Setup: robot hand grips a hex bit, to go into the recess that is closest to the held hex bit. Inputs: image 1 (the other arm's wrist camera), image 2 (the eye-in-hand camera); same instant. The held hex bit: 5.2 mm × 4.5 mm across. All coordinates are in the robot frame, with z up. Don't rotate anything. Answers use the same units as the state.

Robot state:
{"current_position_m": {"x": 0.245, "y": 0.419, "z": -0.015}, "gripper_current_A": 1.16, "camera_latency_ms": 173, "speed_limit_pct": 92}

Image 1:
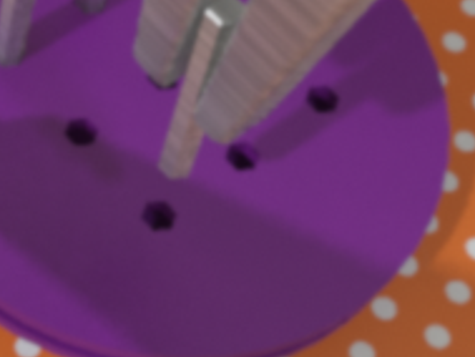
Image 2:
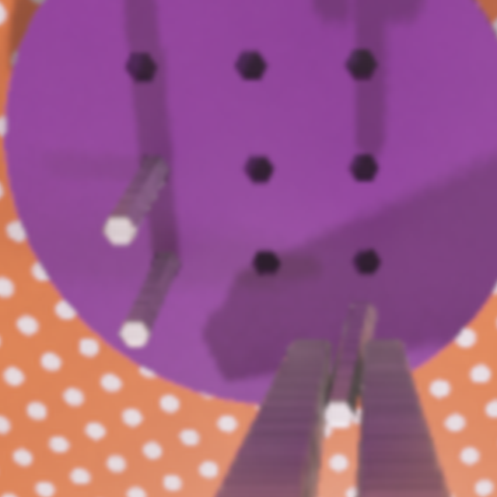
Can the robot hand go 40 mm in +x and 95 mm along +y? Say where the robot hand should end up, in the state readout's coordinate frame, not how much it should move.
{"x": 0.285, "y": 0.514, "z": -0.015}

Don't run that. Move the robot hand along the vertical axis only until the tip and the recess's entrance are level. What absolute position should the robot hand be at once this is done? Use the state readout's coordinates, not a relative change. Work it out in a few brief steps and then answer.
Now at {"x": 0.245, "y": 0.419, "z": -0.015}
Move by {"x": 0.000, "y": 0.000, "z": -0.018}
x: 0.245 + 0.000 = 0.245
y: 0.419 + 0.000 = 0.419
z: -0.015 - 0.018 = -0.033
Answer: {"x": 0.245, "y": 0.419, "z": -0.033}
